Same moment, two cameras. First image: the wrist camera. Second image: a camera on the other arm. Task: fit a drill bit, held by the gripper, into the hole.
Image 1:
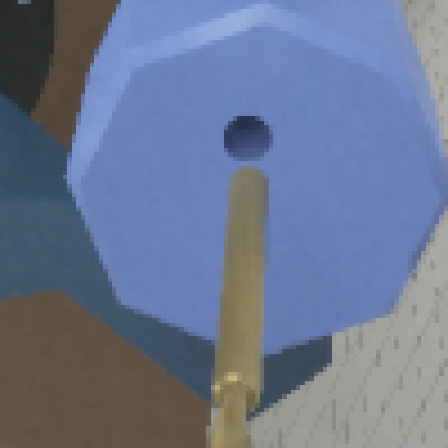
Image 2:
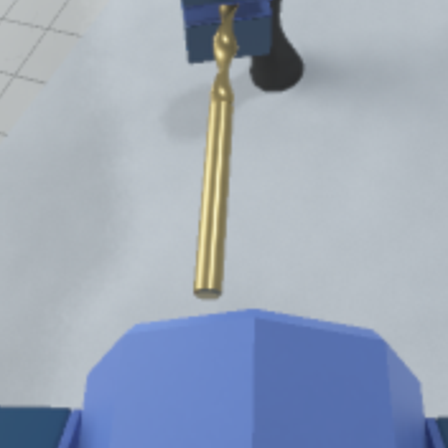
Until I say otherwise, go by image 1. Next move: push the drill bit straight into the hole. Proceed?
Yes. It's lined up and straight, so slide it straight in.
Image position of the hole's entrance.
(247, 138)
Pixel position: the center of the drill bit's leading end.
(249, 181)
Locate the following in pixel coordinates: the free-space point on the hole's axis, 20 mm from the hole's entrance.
(246, 286)
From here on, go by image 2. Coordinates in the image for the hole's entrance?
(204, 360)
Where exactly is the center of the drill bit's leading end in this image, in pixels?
(207, 296)
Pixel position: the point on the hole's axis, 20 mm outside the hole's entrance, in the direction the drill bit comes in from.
(214, 184)
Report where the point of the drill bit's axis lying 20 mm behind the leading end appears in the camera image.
(219, 135)
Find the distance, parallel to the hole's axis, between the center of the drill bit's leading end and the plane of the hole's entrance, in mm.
7 mm
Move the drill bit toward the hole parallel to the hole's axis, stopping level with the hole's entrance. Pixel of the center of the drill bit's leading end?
(204, 360)
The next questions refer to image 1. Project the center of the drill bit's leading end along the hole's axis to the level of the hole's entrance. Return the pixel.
(249, 138)
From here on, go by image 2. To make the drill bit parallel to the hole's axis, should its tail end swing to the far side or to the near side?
far side
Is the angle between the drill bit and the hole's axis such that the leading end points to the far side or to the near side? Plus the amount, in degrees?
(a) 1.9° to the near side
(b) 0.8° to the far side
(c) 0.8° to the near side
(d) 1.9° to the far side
d
